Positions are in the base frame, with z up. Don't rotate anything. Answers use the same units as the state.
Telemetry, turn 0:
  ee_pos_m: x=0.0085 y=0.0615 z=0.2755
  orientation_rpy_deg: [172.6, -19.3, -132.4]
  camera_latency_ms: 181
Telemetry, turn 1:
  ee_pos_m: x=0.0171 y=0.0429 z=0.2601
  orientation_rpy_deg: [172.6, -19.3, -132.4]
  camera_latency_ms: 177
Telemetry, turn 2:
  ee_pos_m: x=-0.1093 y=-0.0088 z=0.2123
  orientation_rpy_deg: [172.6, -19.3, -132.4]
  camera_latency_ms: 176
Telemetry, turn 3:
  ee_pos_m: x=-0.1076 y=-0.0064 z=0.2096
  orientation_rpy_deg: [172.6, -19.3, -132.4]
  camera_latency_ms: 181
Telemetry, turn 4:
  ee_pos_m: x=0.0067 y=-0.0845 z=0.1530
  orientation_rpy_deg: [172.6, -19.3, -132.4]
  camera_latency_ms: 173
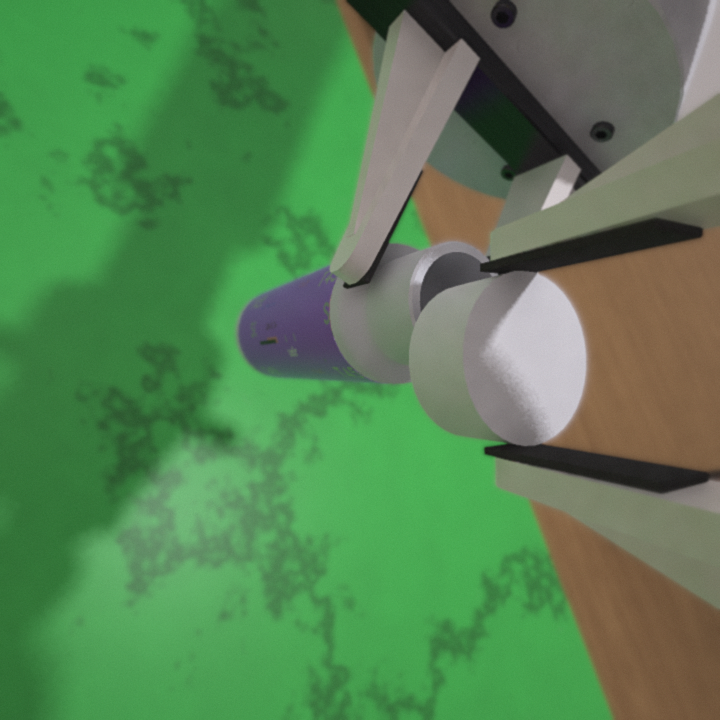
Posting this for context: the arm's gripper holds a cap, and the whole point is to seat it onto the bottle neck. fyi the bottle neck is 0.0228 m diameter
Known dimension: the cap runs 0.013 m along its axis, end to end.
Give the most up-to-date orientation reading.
[172.6, -19.3, -132.4]
